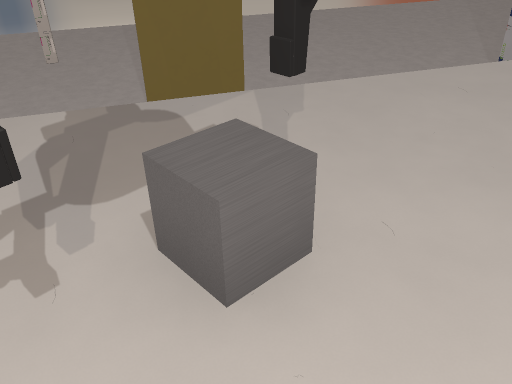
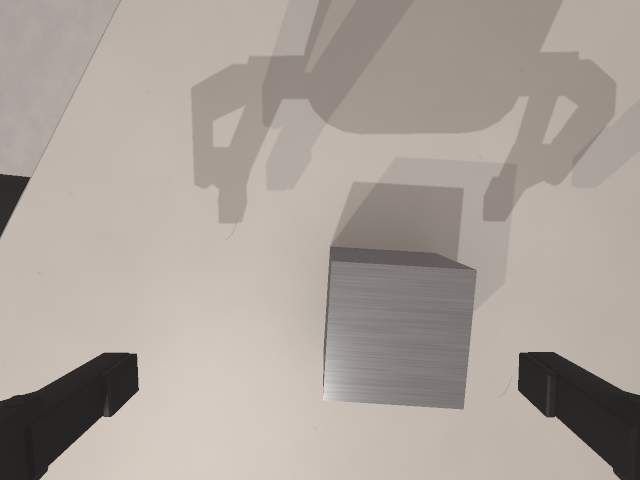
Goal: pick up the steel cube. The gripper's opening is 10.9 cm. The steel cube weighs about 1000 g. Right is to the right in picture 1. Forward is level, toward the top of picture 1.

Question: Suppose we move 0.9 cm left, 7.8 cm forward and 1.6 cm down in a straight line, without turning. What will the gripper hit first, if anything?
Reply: Nothing
